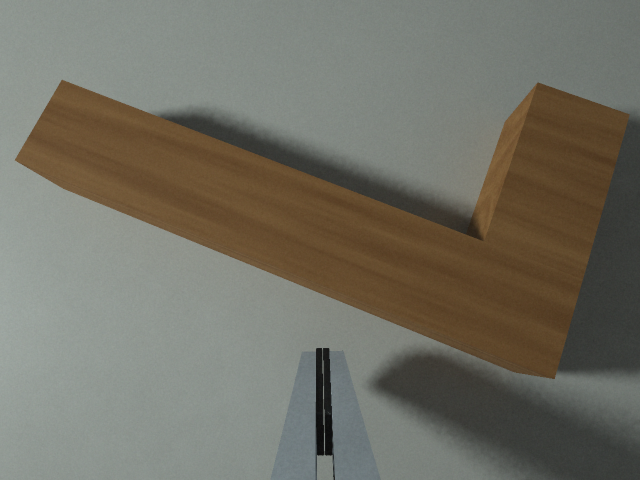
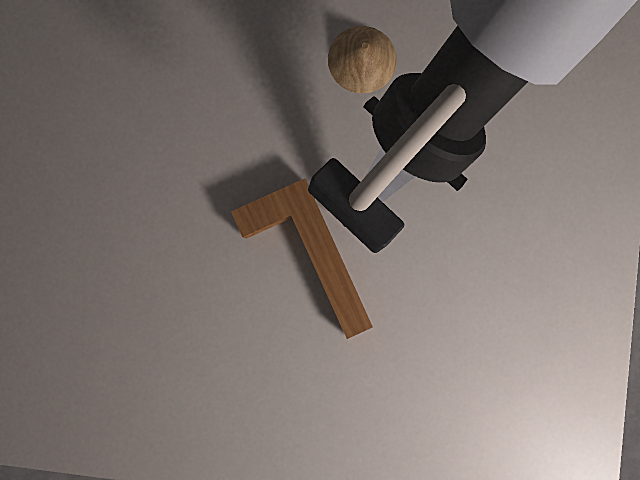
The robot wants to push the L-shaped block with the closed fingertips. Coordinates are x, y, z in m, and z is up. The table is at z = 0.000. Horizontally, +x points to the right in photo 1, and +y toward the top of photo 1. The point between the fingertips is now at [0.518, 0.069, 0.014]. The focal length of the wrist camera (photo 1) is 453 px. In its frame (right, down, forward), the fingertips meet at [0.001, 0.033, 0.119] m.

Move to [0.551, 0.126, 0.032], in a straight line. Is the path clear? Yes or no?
No
